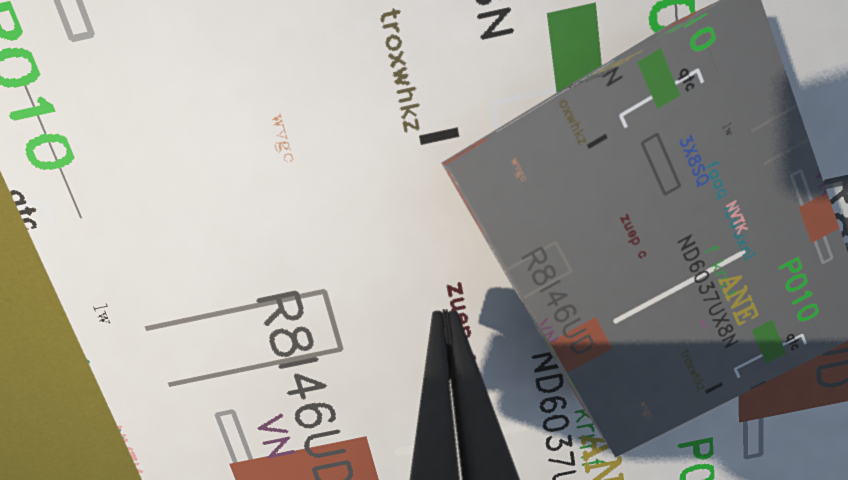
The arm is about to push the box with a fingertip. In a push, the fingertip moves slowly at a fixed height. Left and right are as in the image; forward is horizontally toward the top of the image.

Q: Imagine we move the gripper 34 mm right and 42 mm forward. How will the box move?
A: It slides, and turns clockwise by about 25° (seen from above).

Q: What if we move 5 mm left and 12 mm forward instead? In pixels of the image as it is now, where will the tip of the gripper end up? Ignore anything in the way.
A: [429, 292]

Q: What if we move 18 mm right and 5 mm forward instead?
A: [501, 311]

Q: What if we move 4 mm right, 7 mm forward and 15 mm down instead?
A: [451, 290]

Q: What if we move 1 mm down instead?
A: [443, 325]
